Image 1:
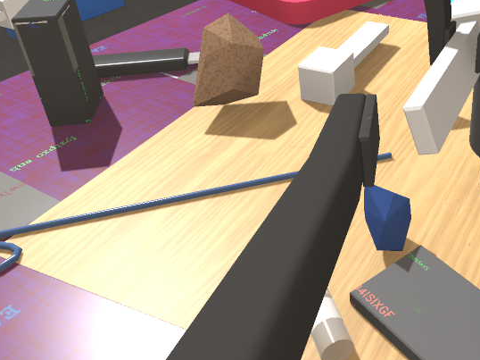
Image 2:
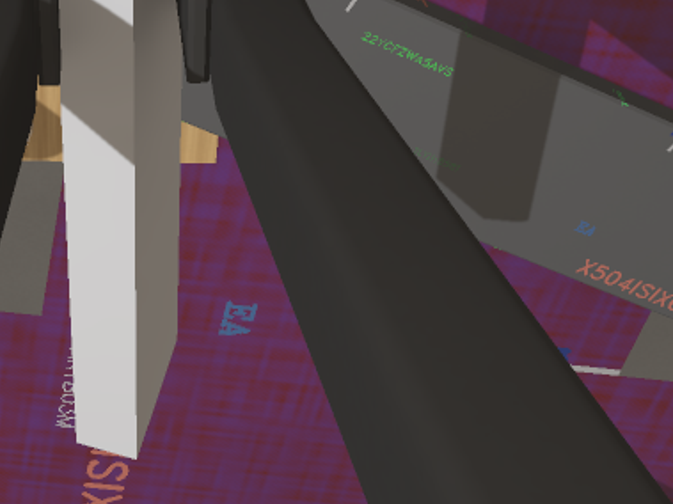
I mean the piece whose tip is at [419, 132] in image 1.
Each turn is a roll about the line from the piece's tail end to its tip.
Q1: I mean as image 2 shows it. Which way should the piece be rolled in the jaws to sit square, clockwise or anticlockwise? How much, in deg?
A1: 18.6° anticlockwise
